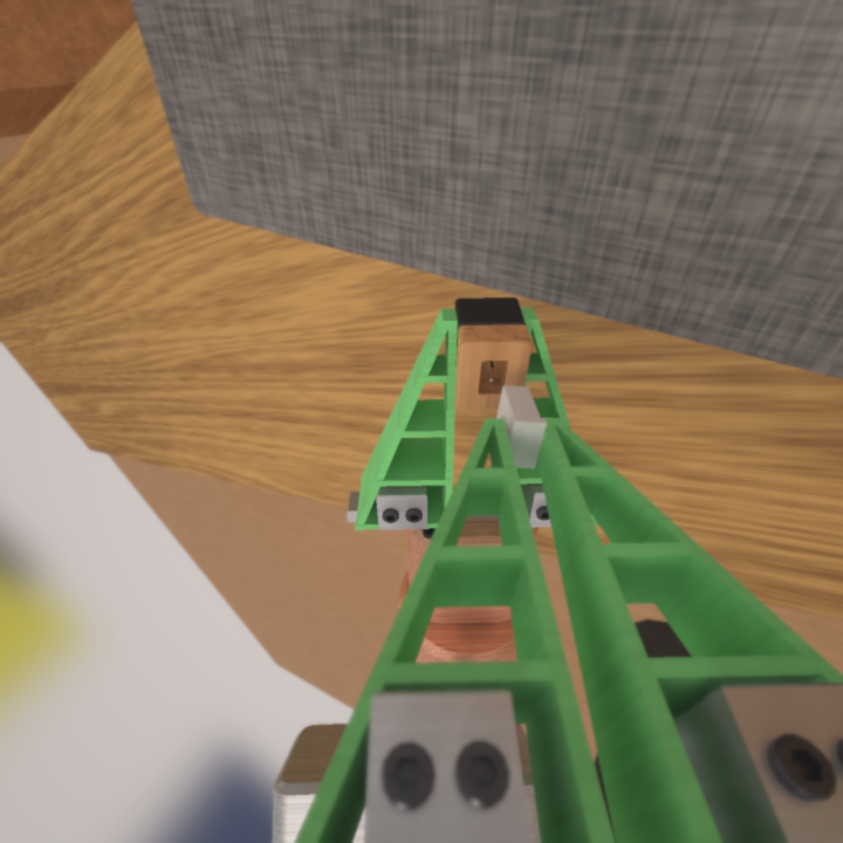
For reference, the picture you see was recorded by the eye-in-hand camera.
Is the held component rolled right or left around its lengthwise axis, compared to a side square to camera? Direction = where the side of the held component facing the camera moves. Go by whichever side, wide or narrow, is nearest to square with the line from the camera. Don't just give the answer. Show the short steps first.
Across its tip, its midline runs from (499, 403) to (524, 405)
Square to the camera, that would run from (499, 408) to (524, 400)
So it's rolled about 25° right
So: right
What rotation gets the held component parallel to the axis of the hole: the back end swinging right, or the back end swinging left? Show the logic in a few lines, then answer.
Tip at (511, 404)
10 mm back along its center line: (518, 426)
If it were straight, that would be at (518, 432)
The difference has a component of 1.7 px right
At about 4.2 px/mm, that's 1.7 / 4.2 = 0.4 mm
Its back end leans asin(0.4 / 10) = 2° that way, so its tip points left
So: left
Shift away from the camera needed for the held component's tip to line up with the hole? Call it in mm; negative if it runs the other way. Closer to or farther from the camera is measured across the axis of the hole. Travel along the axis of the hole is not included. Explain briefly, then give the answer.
Tip at (511, 404), hole at (492, 377)
Gap along the axis ≈ 10.7 mm
Pushed straight in, it lands at (505, 378)
Its miss has a component of 3.4 px away from the camera
Scale that way ≈ 2.76 px/mm
Offset = 3.4 / 2.76 = 1.2 mm
So: -1.2
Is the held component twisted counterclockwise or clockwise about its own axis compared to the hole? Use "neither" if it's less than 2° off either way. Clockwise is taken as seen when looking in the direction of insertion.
clockwise
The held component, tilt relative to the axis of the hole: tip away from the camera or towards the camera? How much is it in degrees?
away, 11°
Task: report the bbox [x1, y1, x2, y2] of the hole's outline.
[477, 360, 508, 394]
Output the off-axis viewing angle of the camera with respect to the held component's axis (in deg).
33°
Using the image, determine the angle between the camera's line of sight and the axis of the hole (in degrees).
40°
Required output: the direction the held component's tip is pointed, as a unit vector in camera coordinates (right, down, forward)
[0.00, -0.55, 0.84]
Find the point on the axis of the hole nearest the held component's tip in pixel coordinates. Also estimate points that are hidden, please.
(497, 404)
